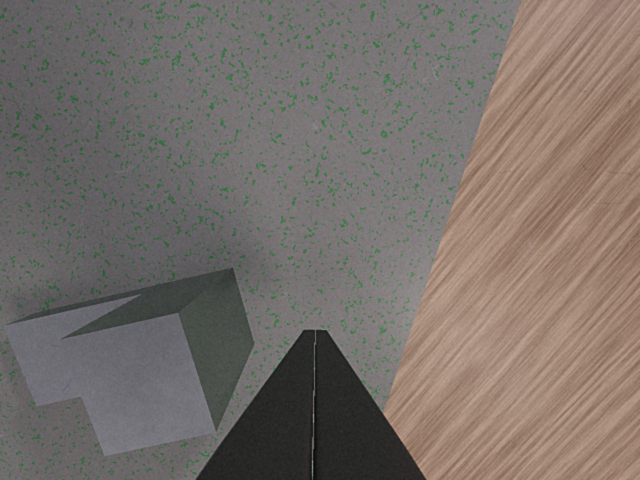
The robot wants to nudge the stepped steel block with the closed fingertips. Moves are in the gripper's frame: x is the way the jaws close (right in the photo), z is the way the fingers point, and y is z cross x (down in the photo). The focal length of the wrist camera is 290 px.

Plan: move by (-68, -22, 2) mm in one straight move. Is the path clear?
No.

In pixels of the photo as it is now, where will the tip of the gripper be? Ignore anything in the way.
(124, 286)

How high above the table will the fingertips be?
35 mm

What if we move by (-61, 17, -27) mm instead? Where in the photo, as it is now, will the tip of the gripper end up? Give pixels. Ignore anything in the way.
(102, 449)
